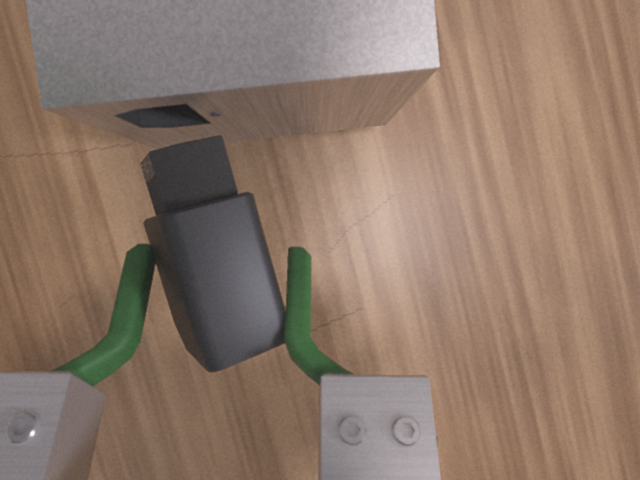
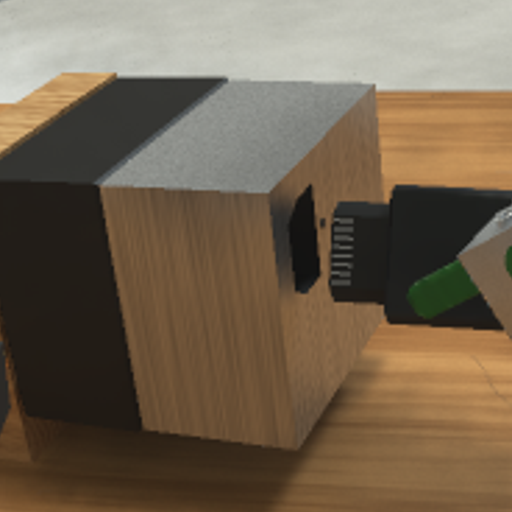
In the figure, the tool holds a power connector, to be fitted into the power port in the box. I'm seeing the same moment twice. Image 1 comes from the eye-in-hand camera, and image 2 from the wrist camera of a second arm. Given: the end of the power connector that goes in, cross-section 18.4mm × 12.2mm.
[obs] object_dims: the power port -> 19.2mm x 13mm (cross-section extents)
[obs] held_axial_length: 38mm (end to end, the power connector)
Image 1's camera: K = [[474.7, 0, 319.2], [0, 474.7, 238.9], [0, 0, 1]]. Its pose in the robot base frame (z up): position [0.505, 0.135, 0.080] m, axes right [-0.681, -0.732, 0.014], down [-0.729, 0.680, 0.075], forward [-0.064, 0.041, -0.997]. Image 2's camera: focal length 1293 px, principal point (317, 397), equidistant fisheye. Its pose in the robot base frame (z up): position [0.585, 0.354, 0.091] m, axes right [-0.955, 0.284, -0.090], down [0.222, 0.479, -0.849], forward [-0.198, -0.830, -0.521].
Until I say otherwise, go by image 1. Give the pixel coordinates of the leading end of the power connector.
(177, 150)
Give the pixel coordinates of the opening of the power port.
(164, 118)
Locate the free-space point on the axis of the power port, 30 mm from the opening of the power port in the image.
(185, 281)
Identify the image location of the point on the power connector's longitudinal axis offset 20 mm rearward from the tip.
(207, 254)
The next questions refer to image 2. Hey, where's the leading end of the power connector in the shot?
(336, 251)
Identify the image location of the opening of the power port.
(304, 244)
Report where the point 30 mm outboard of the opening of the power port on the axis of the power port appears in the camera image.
(462, 256)
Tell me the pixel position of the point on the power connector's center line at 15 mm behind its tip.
(417, 255)
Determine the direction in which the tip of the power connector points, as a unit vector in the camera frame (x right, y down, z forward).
[-0.98, -0.07, 0.19]
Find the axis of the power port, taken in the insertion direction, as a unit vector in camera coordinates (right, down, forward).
[-0.93, -0.11, 0.34]
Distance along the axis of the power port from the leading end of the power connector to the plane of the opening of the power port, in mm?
5.7 mm
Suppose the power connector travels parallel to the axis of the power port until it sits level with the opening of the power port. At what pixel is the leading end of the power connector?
(307, 249)
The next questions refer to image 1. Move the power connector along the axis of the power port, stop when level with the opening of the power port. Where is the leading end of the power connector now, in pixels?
(173, 119)
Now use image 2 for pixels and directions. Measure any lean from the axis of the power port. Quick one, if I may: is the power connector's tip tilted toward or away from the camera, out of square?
Toward
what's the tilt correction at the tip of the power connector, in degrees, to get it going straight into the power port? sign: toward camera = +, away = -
-9°
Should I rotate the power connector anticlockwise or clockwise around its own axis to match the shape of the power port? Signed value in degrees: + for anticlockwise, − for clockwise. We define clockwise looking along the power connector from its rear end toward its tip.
26
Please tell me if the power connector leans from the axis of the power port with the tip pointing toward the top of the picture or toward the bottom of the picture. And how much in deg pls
1° down
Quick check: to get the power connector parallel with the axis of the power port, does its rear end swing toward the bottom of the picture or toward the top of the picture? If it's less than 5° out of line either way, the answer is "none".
none
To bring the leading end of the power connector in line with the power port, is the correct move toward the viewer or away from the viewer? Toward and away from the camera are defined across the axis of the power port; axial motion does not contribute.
Toward
